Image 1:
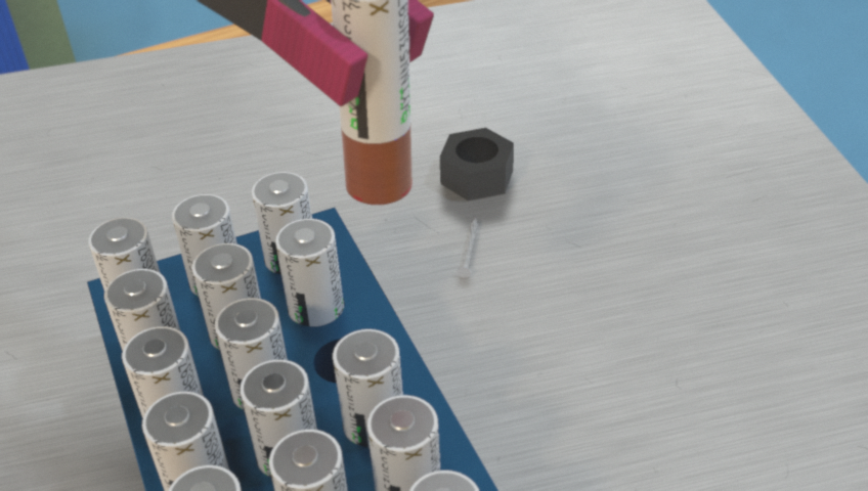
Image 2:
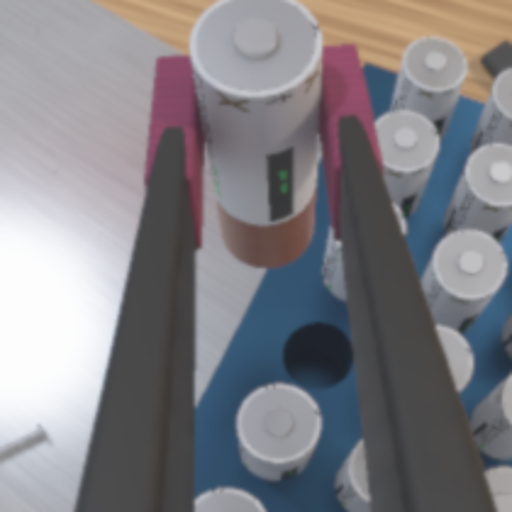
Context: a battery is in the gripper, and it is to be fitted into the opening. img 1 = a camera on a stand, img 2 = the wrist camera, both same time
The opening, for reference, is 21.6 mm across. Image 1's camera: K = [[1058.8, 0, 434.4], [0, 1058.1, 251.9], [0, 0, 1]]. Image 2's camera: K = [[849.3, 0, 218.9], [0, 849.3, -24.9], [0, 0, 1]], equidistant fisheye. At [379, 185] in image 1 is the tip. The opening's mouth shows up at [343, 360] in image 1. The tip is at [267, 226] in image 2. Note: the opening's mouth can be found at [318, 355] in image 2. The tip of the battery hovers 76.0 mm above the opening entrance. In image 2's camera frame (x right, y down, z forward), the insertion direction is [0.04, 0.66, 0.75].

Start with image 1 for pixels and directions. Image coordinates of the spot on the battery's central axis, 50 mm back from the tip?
[371, 45]
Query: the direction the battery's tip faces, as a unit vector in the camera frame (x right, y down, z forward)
[0.01, 0.75, 0.67]
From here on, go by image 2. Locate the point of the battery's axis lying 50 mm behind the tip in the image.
[259, 108]
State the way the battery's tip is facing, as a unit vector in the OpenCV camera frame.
[0.07, 0.66, 0.75]
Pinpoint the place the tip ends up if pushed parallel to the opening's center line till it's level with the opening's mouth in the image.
[264, 326]
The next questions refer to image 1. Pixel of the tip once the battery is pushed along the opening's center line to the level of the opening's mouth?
[393, 347]
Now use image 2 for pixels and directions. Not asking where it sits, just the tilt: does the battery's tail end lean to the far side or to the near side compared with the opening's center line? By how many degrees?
0 degrees
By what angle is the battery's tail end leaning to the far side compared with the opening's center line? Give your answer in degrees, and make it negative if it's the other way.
0
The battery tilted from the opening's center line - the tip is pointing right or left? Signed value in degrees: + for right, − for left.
2
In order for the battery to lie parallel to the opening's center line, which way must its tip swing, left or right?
left
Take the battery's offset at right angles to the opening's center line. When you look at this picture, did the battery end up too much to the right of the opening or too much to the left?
left
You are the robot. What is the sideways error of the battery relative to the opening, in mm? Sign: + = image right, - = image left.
-17.3 mm
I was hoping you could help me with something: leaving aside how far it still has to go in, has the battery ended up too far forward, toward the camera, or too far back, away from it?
back
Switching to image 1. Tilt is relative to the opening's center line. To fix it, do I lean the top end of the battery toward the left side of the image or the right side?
Left side
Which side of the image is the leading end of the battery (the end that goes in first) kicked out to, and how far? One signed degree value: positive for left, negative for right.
2°
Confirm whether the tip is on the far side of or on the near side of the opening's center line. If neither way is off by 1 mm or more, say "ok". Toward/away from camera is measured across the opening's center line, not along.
far side
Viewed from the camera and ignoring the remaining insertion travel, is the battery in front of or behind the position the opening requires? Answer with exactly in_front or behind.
behind
